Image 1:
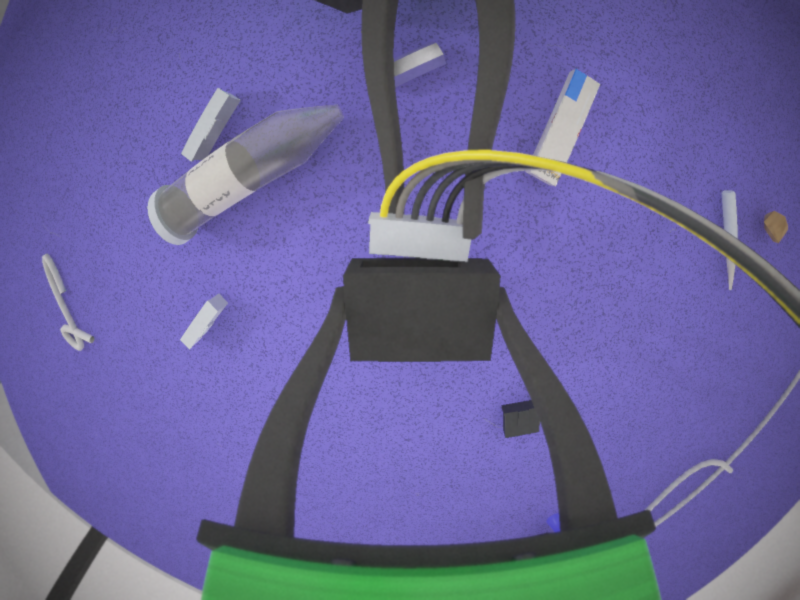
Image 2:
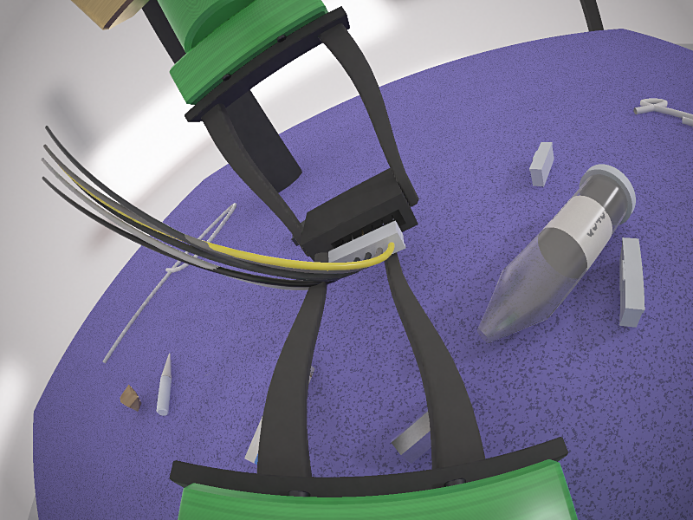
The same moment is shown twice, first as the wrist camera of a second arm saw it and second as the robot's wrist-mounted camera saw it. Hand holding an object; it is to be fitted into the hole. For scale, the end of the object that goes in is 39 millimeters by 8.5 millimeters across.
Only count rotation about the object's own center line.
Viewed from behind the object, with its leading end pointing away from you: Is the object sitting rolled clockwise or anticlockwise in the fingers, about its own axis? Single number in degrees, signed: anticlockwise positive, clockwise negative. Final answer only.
+29

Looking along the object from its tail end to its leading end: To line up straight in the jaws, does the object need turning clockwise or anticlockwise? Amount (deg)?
Clockwise, 29°

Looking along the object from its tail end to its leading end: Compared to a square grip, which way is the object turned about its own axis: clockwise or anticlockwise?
Anticlockwise

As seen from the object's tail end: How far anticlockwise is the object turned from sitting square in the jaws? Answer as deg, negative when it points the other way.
+29
